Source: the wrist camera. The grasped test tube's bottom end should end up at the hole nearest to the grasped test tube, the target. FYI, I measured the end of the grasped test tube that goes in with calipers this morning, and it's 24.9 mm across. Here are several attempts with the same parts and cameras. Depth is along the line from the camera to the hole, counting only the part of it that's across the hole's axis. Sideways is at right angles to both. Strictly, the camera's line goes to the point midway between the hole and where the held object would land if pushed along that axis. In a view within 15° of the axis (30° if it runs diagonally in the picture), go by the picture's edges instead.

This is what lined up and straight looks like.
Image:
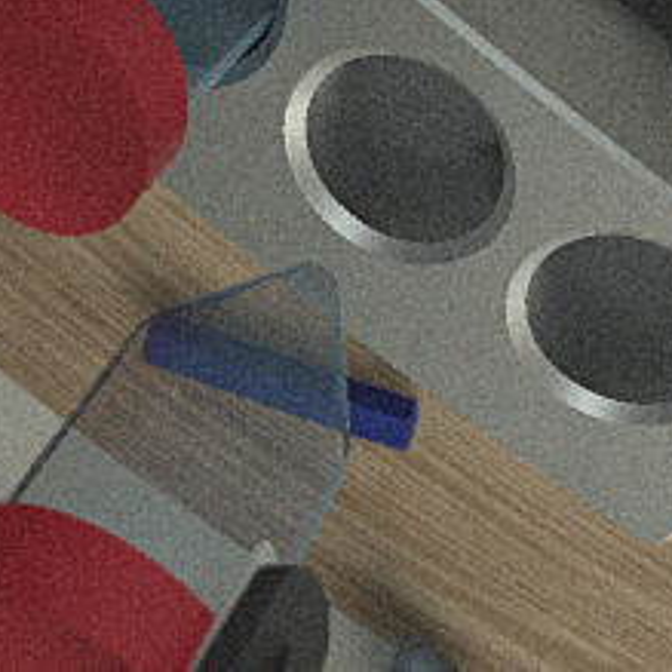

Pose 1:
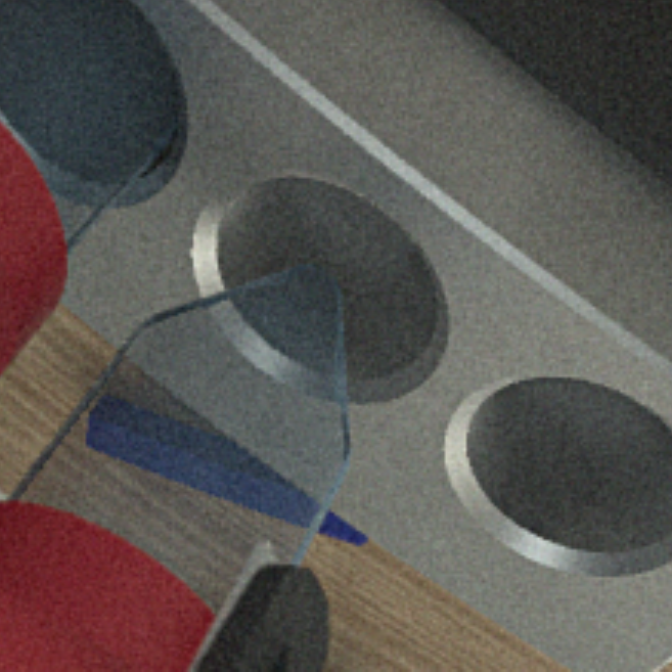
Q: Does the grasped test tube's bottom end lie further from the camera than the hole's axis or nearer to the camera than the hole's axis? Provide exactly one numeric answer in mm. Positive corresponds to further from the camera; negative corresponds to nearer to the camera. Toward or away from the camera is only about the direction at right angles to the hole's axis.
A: -0.5
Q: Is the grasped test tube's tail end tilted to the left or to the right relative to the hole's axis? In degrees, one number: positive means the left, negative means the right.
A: 0
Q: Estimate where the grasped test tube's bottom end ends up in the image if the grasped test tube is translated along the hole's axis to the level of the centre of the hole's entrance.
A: (315, 286)

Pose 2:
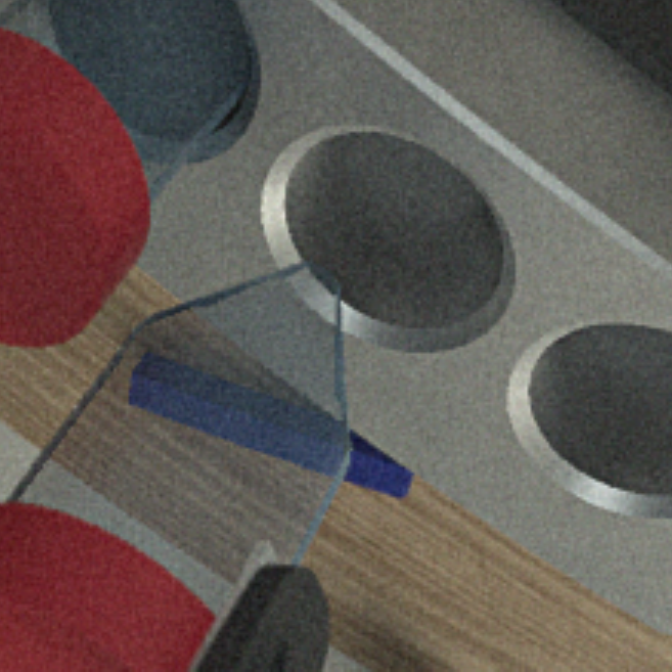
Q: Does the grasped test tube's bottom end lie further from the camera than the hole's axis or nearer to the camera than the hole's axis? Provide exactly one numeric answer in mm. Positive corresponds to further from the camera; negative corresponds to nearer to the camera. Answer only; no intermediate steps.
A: 3.2
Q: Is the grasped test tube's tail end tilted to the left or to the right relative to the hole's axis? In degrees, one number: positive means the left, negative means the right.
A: 1
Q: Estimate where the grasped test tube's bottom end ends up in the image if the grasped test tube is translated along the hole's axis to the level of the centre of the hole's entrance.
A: (342, 240)

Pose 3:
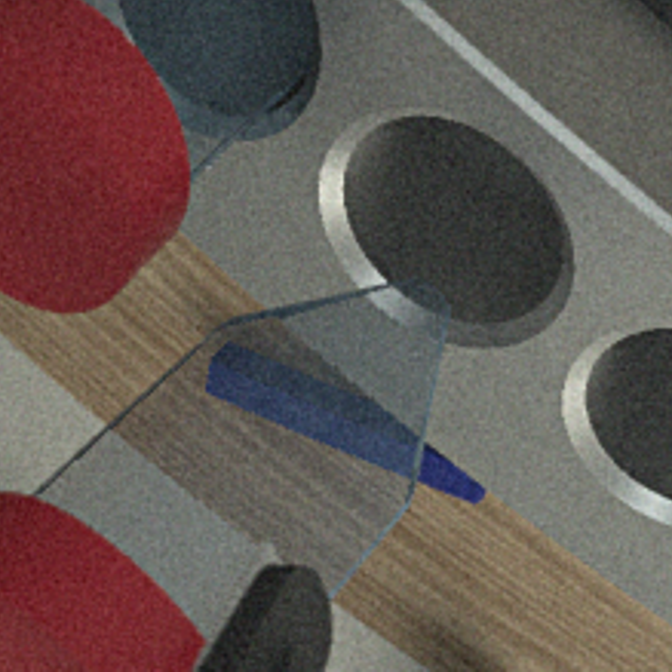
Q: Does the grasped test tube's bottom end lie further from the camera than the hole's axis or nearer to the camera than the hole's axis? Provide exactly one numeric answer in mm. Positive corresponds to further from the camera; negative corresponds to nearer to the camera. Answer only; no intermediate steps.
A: 2.3
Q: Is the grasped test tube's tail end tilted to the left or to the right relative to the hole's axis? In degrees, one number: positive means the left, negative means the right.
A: 6
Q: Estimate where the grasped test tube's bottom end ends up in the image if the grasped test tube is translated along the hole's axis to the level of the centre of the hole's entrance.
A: (454, 261)

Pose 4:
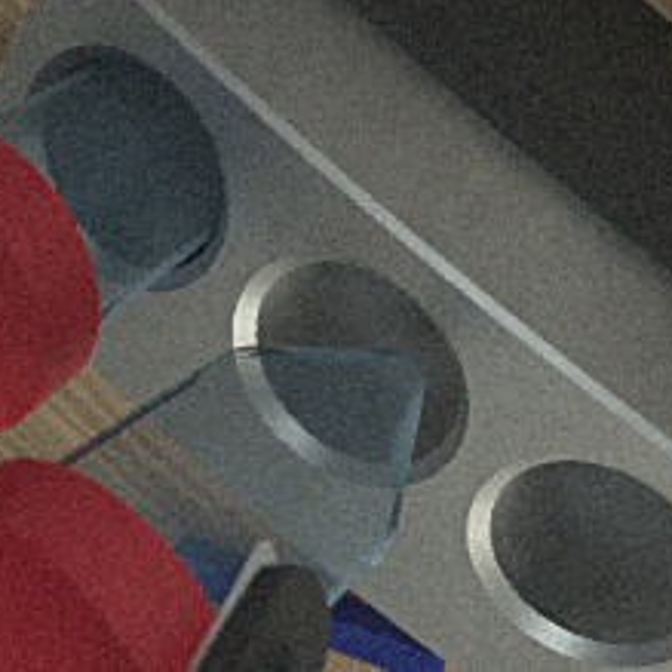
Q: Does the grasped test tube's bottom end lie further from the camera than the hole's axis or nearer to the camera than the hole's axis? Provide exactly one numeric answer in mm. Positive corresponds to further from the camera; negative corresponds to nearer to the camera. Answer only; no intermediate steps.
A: -9.6
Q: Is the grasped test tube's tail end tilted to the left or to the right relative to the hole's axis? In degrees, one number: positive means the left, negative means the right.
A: 6
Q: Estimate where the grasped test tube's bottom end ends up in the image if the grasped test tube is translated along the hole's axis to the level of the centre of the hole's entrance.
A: (419, 354)

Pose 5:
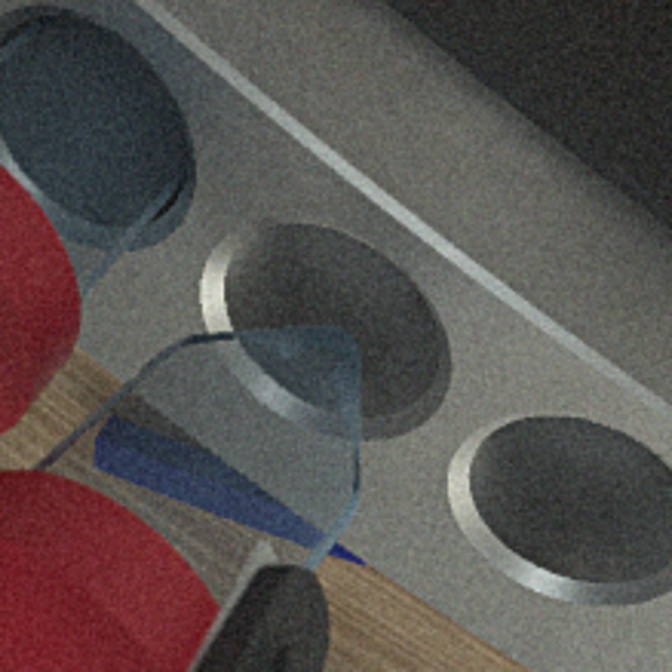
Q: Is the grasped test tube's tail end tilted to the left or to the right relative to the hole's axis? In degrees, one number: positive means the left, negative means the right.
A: 7
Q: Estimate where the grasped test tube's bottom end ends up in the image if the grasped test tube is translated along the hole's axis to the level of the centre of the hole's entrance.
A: (342, 336)
